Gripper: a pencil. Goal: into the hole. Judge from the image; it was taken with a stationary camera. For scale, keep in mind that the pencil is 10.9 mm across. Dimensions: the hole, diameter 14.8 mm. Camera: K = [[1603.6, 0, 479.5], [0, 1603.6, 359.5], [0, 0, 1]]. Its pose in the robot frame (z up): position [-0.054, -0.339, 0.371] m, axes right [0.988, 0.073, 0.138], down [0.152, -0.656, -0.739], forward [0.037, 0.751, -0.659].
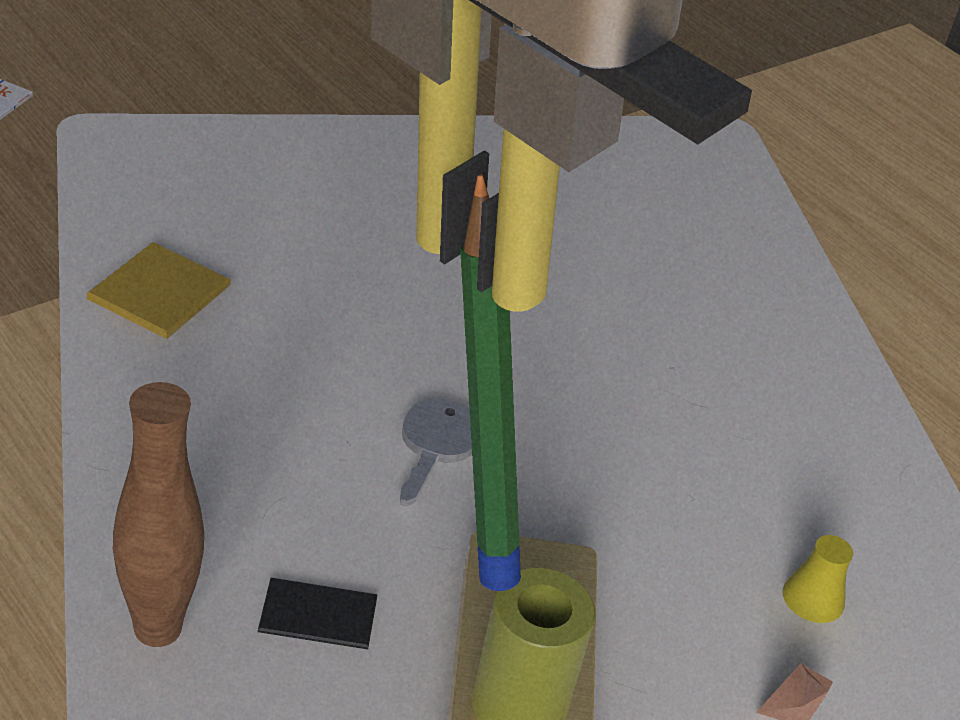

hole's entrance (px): (544, 606)
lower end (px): (500, 580)
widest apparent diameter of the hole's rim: 56 px
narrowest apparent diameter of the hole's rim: 42 px
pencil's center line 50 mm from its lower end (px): (492, 421)
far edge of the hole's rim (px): (549, 585)
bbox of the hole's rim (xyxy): [517, 584, 572, 628]
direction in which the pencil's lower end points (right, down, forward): [0.05, 0.85, 0.52]
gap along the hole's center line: 4.8 mm
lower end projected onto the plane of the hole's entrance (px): (497, 592)

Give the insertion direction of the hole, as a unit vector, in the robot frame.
[0.00, 0.00, -1.00]

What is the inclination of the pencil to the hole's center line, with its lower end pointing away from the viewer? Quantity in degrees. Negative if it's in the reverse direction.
-8

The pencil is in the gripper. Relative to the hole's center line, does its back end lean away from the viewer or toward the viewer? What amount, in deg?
away, 8°

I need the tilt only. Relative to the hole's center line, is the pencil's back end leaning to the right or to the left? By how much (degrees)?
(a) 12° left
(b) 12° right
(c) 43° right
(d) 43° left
a

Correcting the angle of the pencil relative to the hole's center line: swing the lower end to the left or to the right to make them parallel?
left

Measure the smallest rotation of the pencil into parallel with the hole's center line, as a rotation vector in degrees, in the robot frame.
[10, 11, 0]

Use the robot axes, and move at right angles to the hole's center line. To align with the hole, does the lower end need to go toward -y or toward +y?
-y

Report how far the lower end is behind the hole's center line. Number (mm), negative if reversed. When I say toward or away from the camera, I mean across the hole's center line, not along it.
+0.7

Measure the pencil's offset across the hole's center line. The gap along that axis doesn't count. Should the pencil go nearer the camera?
Yes

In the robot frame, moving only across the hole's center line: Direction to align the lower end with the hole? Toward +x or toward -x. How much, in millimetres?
+x, 12.8 mm
